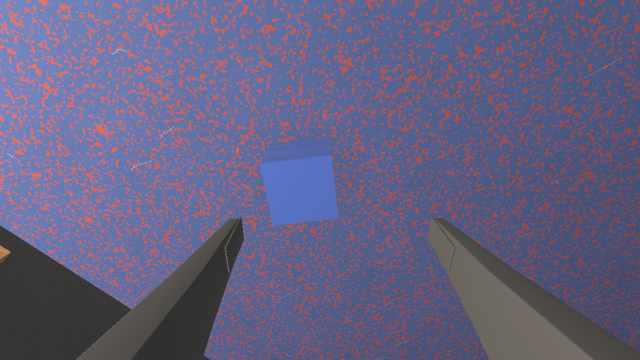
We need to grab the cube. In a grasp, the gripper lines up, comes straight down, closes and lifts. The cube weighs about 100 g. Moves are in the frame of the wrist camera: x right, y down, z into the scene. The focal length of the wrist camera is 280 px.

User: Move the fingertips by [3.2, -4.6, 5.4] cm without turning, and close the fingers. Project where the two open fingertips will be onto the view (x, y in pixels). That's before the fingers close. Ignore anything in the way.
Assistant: [307, 151] and [443, 151]

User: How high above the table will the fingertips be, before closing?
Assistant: 3.3 cm

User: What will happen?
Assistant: A finger hits the cube on the way in.

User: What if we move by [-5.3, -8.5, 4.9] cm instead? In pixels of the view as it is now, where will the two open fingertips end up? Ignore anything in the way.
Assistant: [186, 95] and [326, 95]

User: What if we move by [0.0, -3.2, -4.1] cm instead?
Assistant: [213, 162] and [470, 162]
